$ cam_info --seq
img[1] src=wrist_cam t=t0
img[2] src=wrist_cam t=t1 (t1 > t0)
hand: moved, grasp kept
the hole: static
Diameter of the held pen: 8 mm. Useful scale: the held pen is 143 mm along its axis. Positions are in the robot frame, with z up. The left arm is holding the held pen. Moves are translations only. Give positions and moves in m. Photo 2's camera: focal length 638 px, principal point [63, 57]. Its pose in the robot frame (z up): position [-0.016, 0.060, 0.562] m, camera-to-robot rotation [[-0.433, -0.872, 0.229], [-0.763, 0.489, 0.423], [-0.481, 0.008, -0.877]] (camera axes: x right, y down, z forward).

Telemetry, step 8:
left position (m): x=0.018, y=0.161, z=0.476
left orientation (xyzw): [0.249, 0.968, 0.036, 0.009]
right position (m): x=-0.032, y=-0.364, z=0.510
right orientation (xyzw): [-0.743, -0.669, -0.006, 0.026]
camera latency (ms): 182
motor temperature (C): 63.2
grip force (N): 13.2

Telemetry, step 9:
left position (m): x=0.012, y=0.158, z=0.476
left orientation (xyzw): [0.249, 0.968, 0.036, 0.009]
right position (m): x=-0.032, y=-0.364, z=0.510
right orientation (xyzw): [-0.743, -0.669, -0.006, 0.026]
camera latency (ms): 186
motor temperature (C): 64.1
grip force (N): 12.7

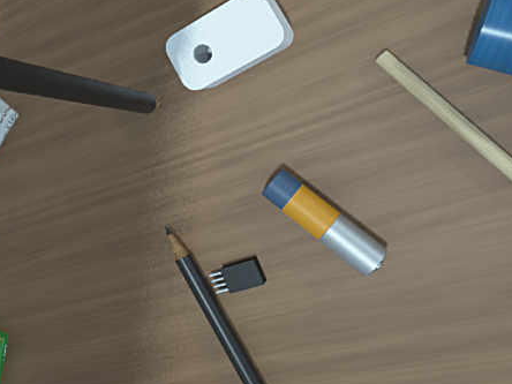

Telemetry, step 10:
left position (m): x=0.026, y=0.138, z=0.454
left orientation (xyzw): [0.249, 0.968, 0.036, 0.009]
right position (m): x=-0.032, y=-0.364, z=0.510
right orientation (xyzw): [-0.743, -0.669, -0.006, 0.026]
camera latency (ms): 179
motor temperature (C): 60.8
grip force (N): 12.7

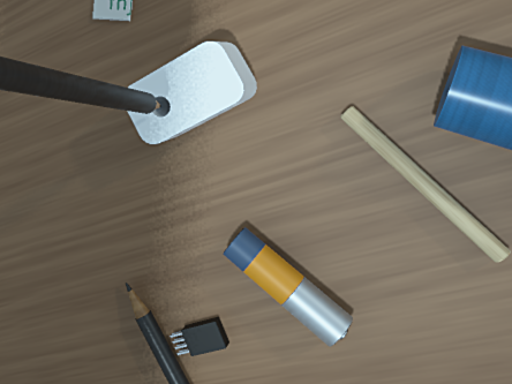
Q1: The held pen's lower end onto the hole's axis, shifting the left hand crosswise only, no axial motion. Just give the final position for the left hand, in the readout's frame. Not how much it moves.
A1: x=0.026, y=0.140, z=0.454
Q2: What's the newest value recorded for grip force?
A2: 12.7 N
